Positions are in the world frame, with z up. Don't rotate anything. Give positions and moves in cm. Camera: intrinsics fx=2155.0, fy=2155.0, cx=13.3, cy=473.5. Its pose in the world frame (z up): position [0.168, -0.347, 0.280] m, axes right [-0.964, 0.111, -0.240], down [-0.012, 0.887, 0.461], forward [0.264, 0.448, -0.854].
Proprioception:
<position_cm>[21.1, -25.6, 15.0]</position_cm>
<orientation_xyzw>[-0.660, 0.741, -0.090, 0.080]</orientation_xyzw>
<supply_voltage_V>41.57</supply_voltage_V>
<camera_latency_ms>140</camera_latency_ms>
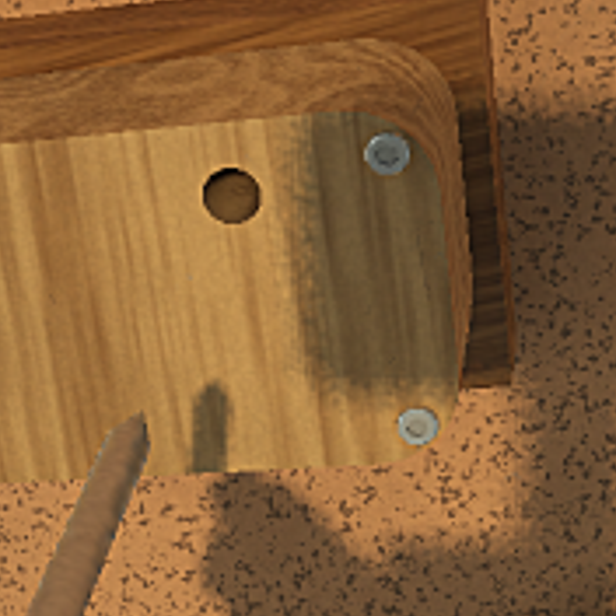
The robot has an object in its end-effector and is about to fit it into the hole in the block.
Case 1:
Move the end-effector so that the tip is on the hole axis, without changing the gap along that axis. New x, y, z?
[21.1, -25.7, 15.0]

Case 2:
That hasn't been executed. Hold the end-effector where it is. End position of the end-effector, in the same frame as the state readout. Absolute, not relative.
[21.1, -25.6, 15.0]
